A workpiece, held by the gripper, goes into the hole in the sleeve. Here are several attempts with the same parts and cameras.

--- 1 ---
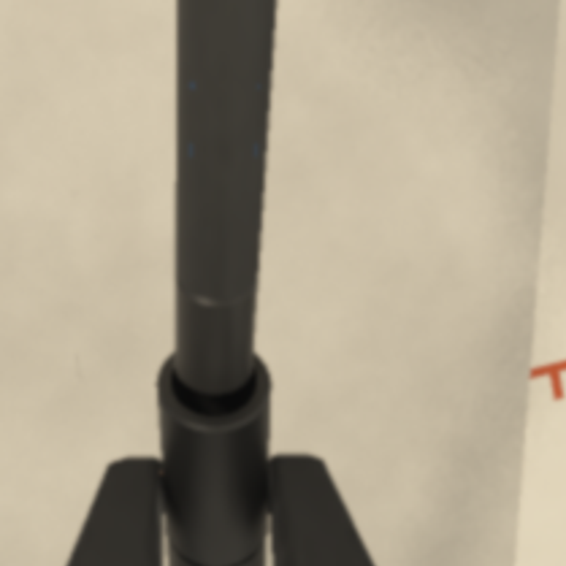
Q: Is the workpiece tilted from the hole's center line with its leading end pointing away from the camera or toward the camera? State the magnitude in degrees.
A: 0 degrees

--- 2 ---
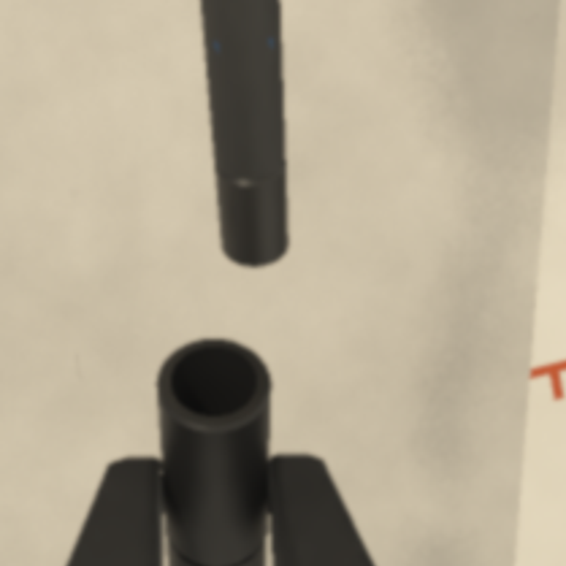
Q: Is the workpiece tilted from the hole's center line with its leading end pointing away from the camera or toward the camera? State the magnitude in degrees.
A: 1 degree away

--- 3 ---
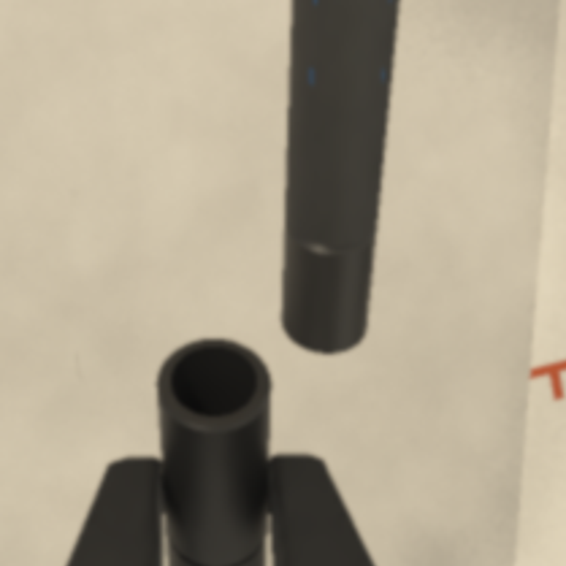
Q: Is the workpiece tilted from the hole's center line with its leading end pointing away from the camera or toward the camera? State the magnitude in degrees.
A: 0 degrees

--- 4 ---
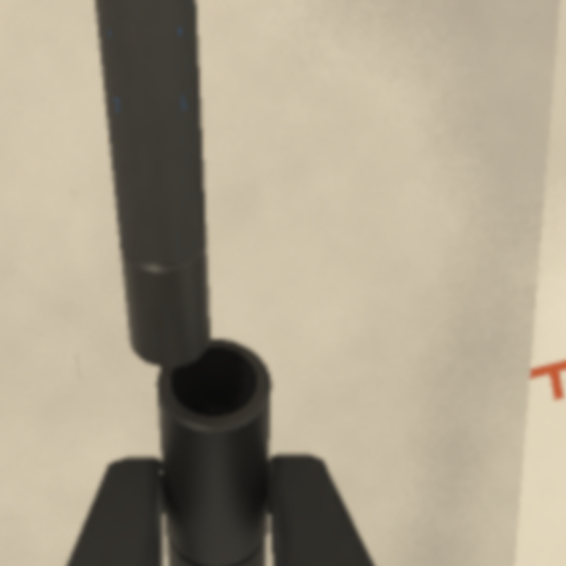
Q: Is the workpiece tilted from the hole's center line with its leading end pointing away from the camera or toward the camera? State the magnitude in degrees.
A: 1 degree toward
